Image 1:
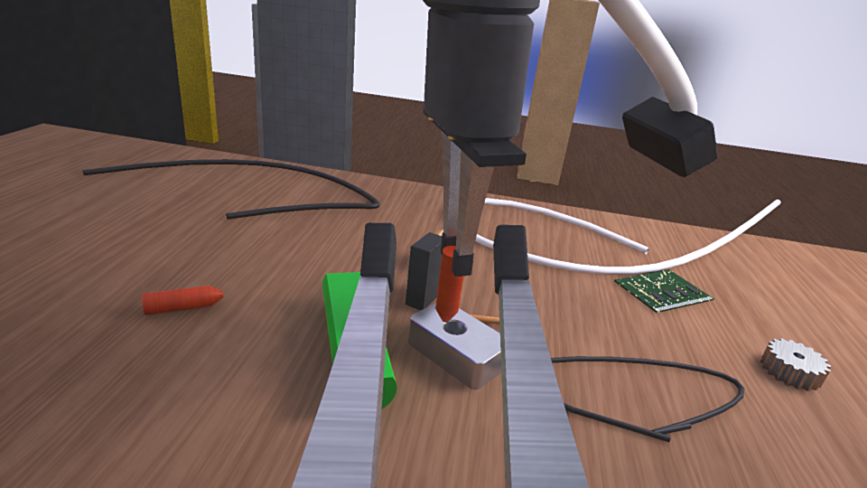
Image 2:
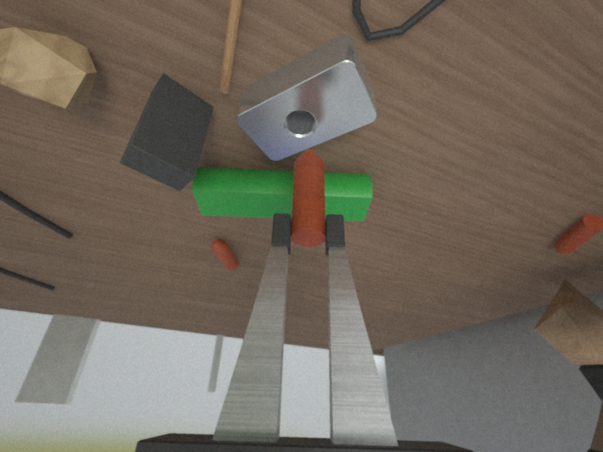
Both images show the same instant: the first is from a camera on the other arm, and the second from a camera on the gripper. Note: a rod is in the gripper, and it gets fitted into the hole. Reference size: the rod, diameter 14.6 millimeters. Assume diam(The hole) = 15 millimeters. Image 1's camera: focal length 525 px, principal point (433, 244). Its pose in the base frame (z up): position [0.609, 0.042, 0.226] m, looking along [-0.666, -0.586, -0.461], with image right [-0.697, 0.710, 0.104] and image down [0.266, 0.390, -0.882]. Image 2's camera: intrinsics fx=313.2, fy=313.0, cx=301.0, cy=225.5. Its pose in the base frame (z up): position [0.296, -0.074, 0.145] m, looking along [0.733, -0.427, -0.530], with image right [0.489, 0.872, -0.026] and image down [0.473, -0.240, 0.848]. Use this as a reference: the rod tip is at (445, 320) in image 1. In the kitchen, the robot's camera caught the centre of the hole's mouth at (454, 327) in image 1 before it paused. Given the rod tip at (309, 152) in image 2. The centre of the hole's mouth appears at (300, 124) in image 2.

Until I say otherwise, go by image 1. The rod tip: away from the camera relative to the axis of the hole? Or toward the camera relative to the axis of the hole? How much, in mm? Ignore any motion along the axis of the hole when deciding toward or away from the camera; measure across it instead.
8.0 mm toward
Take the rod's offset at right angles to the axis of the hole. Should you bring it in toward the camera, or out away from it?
Out away from it
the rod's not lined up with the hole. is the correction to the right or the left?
to the right
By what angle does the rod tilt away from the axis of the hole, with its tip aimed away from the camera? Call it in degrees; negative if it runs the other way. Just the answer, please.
0
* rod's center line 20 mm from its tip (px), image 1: (449, 293)
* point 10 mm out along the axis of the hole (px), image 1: (456, 314)
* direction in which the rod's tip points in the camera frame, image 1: [-0.10, 0.88, 0.46]
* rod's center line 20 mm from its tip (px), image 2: (309, 183)
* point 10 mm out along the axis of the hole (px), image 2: (299, 138)
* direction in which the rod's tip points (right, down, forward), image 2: [0.03, -0.85, 0.53]
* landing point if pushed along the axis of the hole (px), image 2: (309, 138)
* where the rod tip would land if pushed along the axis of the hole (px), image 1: (443, 332)
